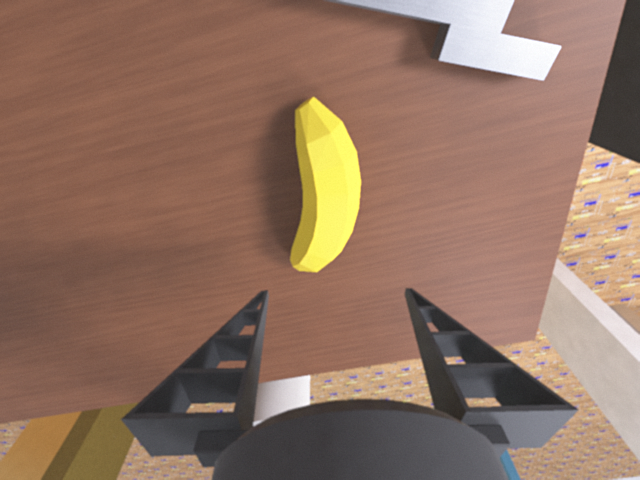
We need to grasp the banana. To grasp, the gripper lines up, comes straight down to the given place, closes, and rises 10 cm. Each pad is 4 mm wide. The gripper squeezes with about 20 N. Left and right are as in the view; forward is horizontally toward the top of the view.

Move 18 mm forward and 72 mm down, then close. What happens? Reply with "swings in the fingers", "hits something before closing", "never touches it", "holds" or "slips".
holds

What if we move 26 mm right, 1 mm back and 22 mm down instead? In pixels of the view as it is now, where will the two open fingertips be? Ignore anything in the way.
(322, 264) and (442, 263)

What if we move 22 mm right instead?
(313, 292) and (449, 290)
